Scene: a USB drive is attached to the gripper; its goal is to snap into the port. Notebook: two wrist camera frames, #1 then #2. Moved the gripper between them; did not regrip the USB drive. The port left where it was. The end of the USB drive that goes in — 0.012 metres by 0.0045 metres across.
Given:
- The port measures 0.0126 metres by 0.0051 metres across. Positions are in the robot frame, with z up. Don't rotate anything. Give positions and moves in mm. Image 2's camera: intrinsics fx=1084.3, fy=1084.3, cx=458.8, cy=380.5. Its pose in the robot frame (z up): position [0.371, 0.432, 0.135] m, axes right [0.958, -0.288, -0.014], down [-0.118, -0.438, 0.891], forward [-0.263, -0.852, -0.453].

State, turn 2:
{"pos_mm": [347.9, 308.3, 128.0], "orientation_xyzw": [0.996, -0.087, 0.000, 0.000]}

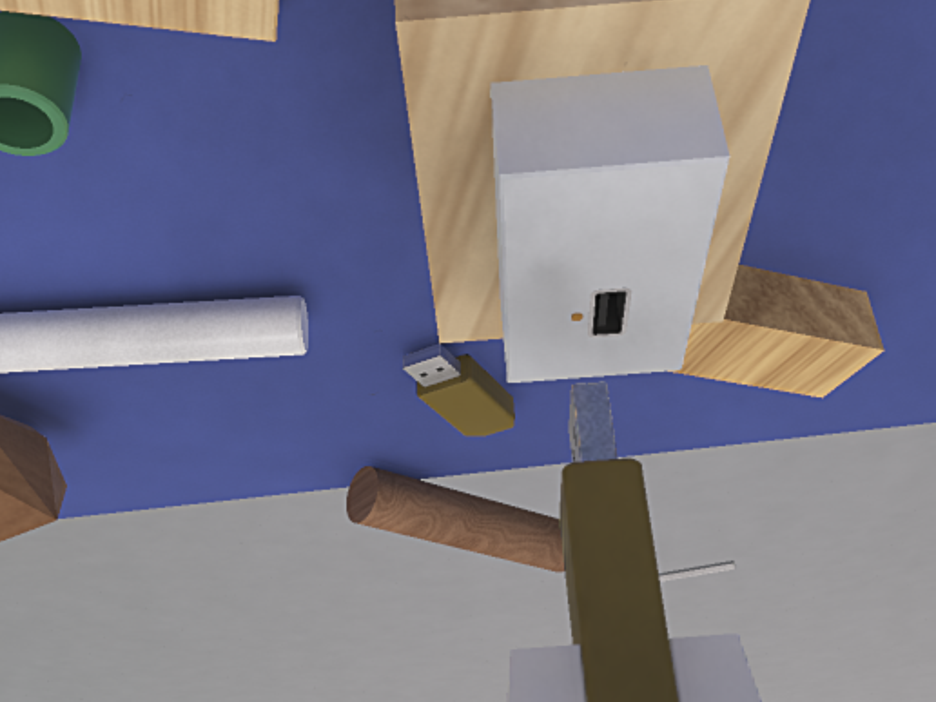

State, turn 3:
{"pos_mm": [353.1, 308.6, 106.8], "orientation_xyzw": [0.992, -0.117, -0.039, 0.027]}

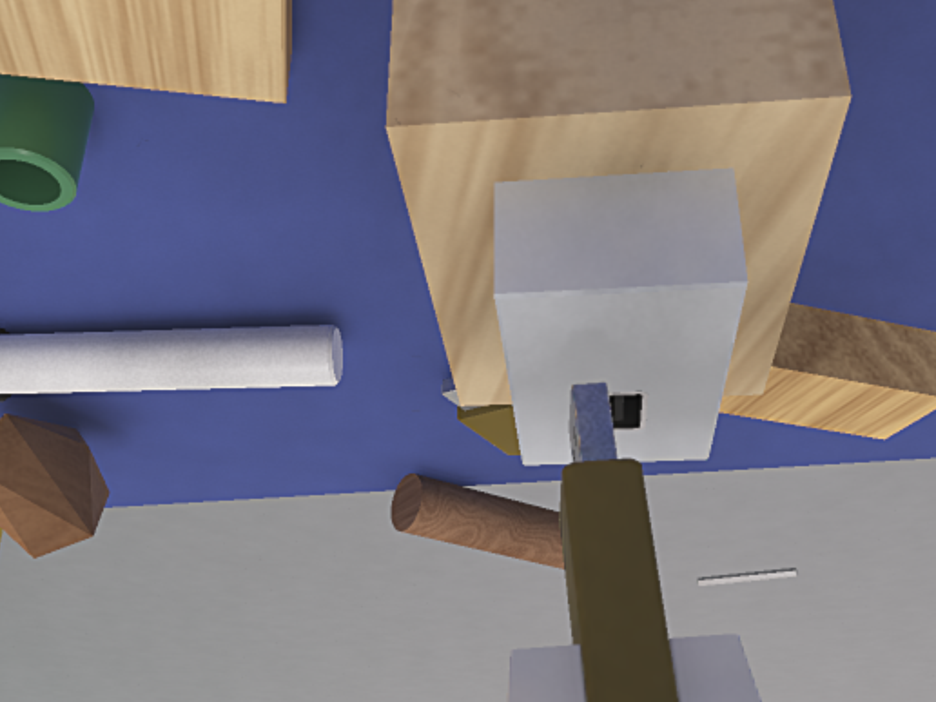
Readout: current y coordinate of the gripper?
308.6 mm

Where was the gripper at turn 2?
[347.9, 308.3, 128.0]

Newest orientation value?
[0.992, -0.117, -0.039, 0.027]

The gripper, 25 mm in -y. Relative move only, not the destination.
[0.0, -25.0, 0.0]
